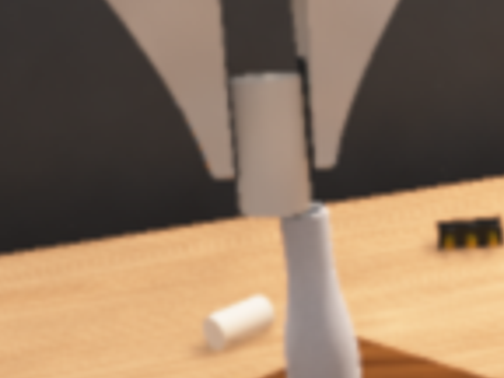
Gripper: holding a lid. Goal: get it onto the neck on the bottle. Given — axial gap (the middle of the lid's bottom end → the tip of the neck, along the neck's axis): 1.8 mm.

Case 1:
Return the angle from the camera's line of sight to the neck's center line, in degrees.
76
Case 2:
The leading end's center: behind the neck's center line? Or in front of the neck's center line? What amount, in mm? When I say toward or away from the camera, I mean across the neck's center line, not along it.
Unclear from this view: somewhere between 16 mm in front and 2 mm in front. I'd look again from closer, or from another side.
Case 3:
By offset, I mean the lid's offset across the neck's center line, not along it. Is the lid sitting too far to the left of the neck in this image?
Yes
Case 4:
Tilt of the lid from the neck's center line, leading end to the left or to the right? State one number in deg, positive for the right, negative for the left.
-2
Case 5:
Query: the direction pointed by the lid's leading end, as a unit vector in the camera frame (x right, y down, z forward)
[0.05, 0.95, 0.30]
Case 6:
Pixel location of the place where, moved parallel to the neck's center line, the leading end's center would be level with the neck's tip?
[277, 218]
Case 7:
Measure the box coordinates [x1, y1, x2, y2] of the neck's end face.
[278, 204, 327, 217]
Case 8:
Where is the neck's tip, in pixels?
[303, 210]
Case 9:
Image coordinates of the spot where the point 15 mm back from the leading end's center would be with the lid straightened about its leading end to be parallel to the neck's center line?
[267, 143]
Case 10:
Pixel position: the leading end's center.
[276, 210]
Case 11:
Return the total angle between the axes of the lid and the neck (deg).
2
